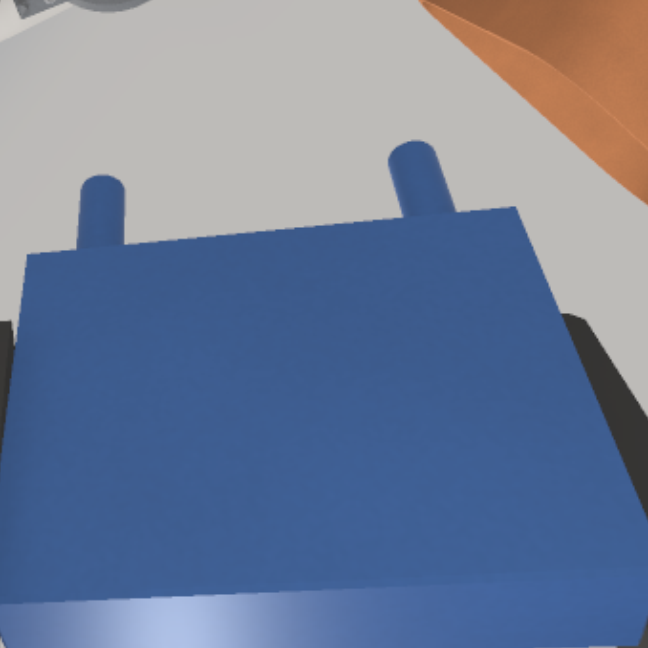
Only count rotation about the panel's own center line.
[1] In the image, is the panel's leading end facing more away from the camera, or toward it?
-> Away

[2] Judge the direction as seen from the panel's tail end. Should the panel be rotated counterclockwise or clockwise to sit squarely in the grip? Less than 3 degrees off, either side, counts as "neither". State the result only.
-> Clockwise

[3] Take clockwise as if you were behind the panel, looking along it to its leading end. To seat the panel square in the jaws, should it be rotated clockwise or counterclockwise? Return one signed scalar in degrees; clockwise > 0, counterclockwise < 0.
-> 8
